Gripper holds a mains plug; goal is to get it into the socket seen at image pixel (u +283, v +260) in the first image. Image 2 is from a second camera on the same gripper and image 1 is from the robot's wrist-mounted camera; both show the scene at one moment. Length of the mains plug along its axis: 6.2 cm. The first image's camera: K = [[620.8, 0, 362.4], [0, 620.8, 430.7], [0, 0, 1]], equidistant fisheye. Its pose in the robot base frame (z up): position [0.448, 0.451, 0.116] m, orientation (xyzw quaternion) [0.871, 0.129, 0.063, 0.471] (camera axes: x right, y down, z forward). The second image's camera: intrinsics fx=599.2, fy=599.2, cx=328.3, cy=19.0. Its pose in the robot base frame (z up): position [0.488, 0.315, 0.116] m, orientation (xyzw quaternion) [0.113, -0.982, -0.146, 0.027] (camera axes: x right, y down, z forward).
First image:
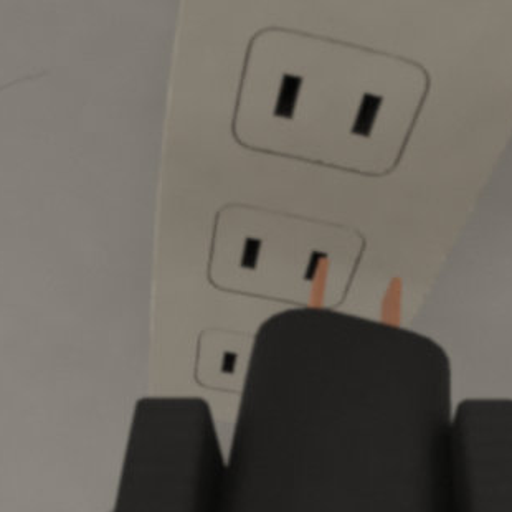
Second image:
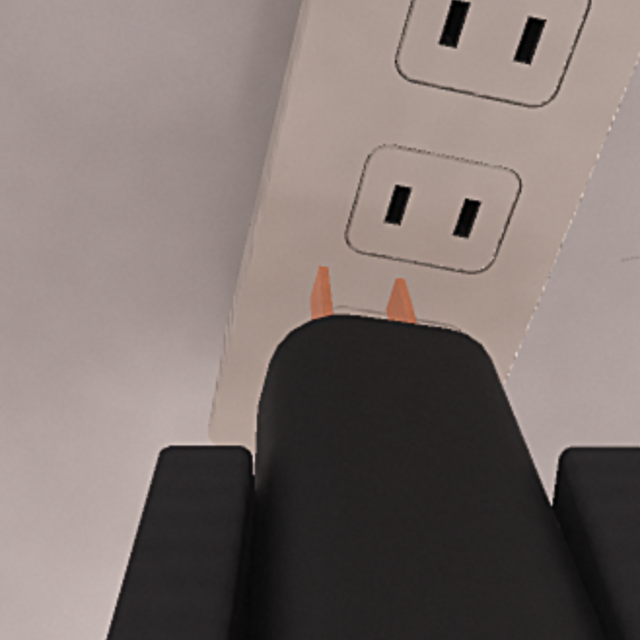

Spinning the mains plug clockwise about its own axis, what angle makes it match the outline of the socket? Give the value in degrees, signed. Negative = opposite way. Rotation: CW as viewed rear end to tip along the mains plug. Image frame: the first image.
0
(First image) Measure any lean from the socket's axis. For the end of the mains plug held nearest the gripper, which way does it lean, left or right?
left
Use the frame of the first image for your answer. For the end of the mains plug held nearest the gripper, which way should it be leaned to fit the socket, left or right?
right
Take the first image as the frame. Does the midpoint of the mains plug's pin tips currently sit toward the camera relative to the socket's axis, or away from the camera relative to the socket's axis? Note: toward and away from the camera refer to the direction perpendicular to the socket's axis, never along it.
toward
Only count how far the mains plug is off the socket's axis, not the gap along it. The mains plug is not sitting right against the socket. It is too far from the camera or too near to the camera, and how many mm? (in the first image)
Too near to the camera, by 6.9 mm.
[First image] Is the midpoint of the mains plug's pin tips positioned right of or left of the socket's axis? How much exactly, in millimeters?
13.5 mm right
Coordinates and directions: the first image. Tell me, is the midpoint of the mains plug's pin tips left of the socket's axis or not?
no
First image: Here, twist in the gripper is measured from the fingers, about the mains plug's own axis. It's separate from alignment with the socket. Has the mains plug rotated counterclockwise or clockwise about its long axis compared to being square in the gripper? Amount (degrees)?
14° clockwise
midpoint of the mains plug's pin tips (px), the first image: (356, 279)
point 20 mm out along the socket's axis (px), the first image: (272, 337)
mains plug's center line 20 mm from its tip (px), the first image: (347, 370)
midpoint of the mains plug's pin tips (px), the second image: (357, 287)
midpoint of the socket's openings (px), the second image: (432, 211)
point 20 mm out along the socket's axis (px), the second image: (458, 295)
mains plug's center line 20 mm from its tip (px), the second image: (375, 396)
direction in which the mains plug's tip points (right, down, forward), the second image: [-0.07, -0.28, 0.96]
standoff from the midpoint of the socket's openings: 11.2 mm
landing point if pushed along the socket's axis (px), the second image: (353, 241)
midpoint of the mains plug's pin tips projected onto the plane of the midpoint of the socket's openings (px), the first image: (357, 238)
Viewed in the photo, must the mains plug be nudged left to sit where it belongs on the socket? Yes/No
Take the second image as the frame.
No
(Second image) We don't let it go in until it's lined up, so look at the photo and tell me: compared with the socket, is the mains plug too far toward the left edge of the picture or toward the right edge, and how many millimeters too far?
Toward the left edge, 14.8 mm
